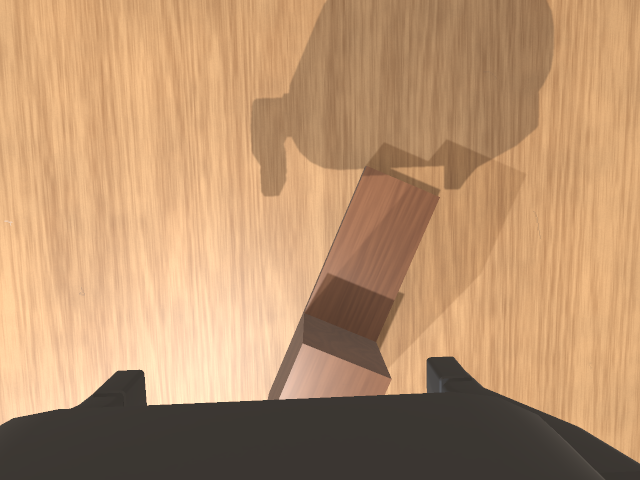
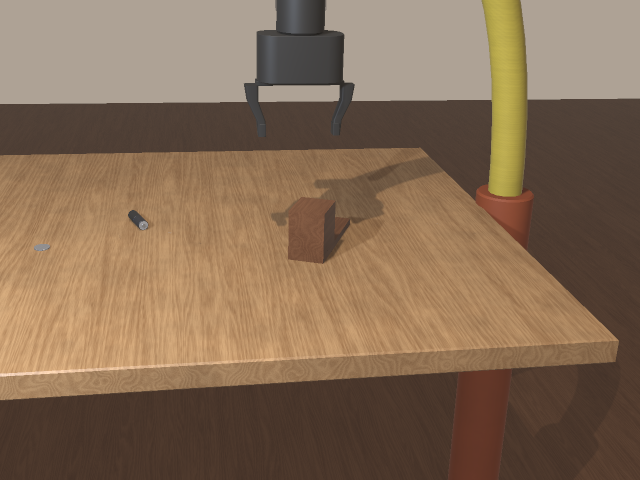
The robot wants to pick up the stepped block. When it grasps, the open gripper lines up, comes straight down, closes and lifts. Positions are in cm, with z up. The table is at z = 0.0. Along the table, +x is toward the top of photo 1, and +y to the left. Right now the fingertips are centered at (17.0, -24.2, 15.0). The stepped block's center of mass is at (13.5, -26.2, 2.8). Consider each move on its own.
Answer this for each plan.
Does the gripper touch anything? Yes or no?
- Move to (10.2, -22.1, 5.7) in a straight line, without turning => Yes
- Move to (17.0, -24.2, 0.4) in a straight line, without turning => Yes
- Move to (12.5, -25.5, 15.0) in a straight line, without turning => No
